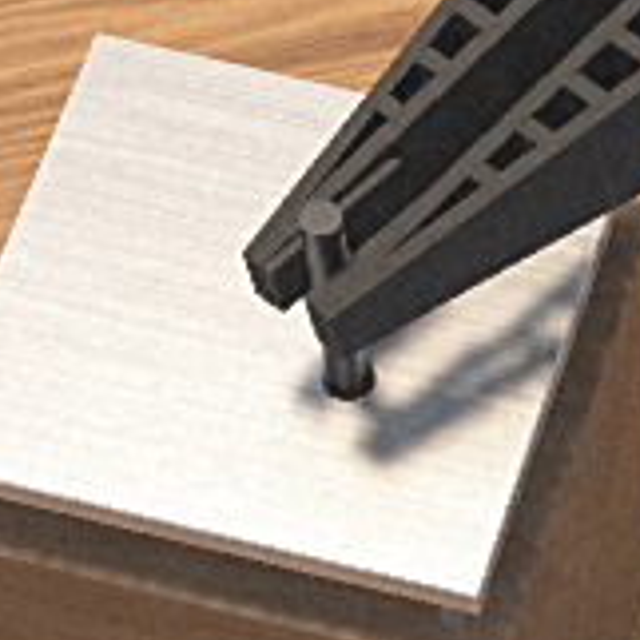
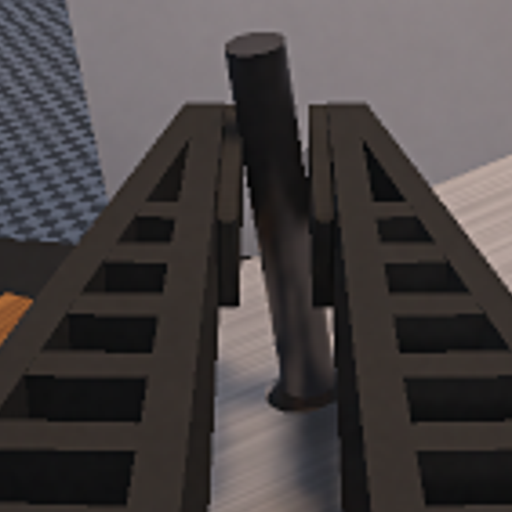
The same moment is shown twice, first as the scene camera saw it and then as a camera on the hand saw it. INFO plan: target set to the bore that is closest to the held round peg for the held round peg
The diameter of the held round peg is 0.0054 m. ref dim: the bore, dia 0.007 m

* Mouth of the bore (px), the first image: (349, 377)
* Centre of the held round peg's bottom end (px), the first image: (345, 369)
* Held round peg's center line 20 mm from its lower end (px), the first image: (332, 288)
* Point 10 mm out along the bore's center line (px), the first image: (342, 337)
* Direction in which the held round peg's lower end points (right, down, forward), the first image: [0.00, 0.47, 0.88]
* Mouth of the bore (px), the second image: (303, 390)
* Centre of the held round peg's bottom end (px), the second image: (309, 381)
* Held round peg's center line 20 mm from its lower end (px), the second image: (280, 206)
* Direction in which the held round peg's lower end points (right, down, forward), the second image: [0.14, 0.92, 0.36]
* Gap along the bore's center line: 1.0 mm
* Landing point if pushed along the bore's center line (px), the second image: (310, 390)
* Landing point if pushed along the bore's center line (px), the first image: (346, 373)
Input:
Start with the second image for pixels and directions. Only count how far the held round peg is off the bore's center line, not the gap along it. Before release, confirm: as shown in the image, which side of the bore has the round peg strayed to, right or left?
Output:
Right
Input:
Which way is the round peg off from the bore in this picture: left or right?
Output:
right
